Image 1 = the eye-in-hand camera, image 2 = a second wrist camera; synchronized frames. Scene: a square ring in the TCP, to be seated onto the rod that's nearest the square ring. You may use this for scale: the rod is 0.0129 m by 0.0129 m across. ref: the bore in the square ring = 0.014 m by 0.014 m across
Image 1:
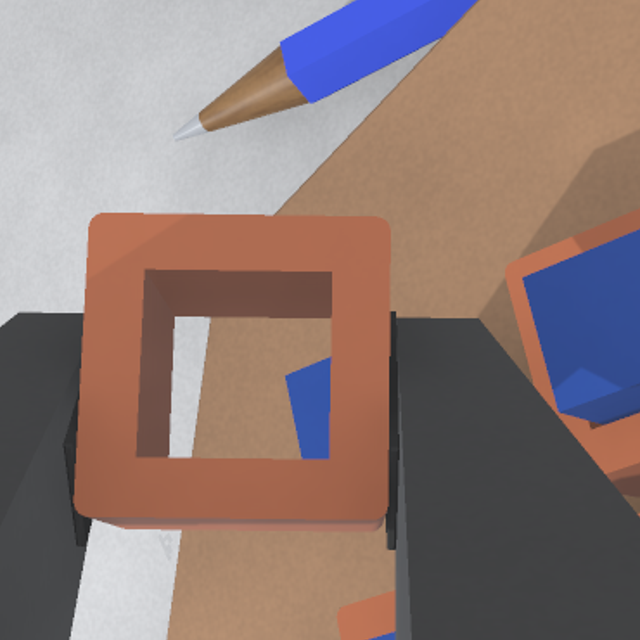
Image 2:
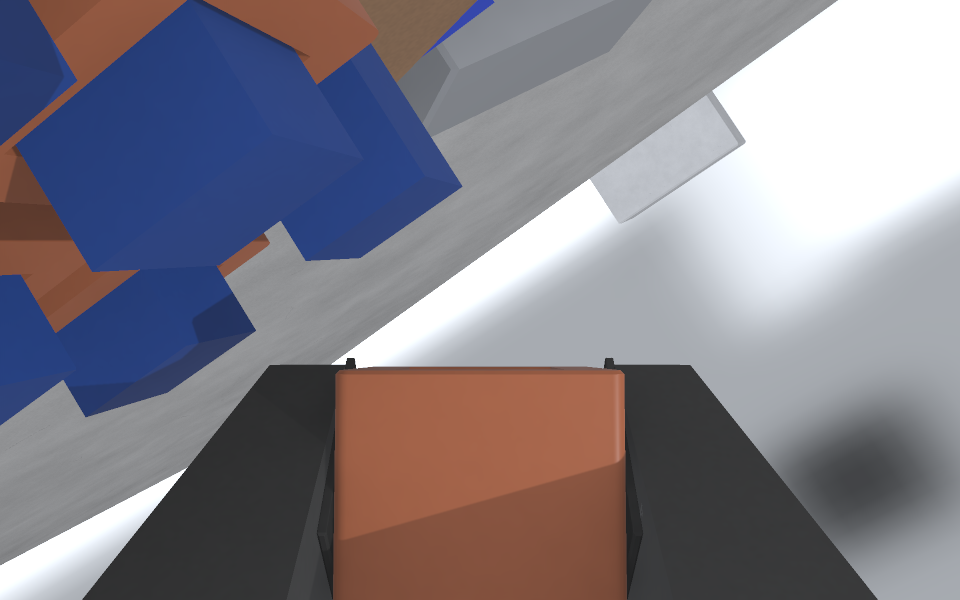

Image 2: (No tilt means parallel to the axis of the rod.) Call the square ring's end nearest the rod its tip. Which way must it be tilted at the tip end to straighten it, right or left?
left
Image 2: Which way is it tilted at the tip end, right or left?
right
